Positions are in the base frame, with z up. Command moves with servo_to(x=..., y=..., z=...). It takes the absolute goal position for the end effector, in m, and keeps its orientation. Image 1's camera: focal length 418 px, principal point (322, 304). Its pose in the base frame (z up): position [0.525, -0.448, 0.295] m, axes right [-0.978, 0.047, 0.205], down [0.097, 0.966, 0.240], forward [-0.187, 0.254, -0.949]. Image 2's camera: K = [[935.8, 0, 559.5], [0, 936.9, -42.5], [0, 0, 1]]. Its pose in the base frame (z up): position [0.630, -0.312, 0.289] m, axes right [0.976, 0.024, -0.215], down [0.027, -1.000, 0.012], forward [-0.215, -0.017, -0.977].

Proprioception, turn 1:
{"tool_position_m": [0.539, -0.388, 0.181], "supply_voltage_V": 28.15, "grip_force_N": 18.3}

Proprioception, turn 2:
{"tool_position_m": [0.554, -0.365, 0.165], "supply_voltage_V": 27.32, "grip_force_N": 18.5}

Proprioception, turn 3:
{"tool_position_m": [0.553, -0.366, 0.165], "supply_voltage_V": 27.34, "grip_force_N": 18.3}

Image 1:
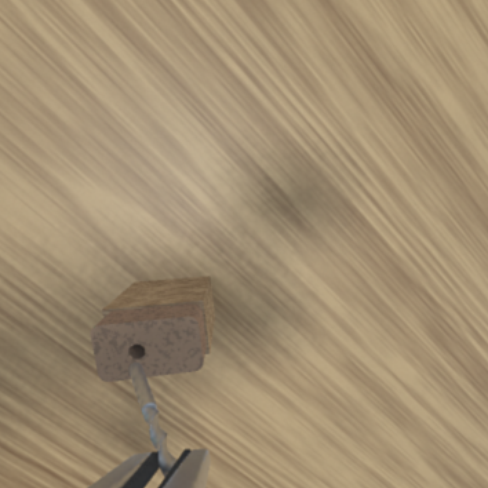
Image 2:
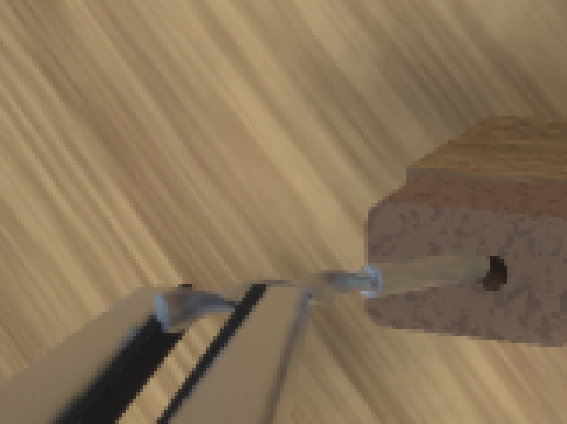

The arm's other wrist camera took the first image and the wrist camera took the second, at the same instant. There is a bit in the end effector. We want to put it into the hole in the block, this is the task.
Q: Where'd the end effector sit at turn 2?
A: [0.554, -0.365, 0.165]

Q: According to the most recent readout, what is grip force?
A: 18.3 N

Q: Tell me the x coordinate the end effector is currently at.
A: 0.553 m

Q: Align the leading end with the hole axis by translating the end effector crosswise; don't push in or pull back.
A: servo_to(x=0.553, y=-0.371, z=0.165)
